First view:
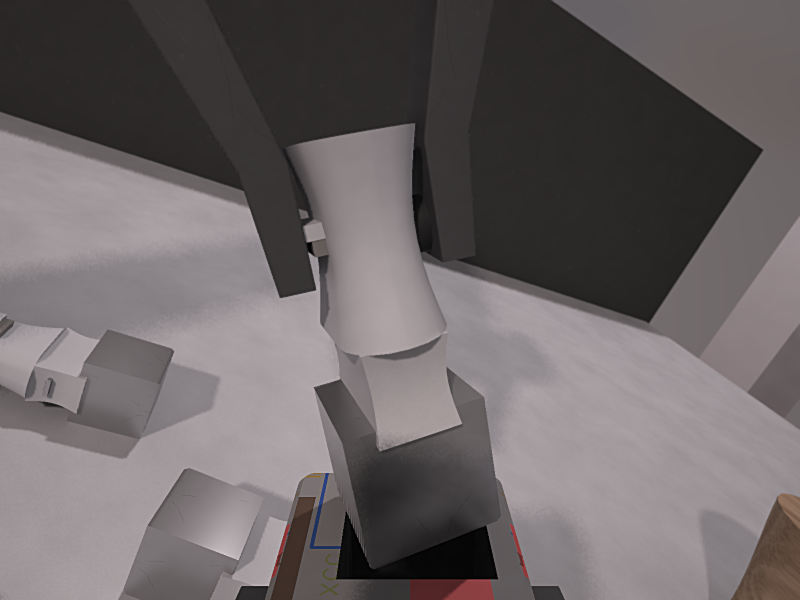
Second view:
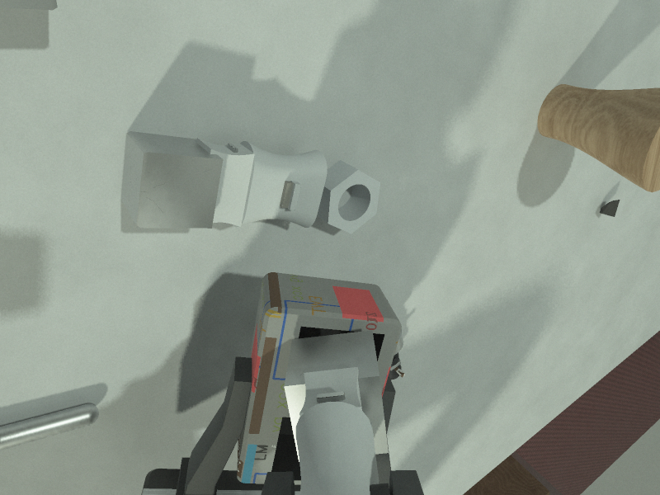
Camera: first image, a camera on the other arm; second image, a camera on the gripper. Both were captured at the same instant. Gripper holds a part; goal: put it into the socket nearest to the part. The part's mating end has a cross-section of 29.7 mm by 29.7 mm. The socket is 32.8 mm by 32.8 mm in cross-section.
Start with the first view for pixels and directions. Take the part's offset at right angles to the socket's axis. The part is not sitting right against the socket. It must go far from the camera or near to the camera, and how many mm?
Near to the camera, by 2.2 mm.
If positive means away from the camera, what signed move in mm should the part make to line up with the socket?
-2.2 mm
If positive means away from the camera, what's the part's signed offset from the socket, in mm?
+2.2 mm
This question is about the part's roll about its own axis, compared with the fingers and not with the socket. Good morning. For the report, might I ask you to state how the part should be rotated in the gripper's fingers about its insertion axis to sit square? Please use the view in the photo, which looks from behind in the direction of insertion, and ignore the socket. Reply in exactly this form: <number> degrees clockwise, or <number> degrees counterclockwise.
6 degrees clockwise
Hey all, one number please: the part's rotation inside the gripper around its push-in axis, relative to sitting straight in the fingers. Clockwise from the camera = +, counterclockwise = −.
-6°
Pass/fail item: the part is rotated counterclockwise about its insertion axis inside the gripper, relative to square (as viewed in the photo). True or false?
True
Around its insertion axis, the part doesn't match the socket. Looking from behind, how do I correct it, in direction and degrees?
Clockwise by 19°
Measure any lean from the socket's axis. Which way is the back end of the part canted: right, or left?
It's canted left.
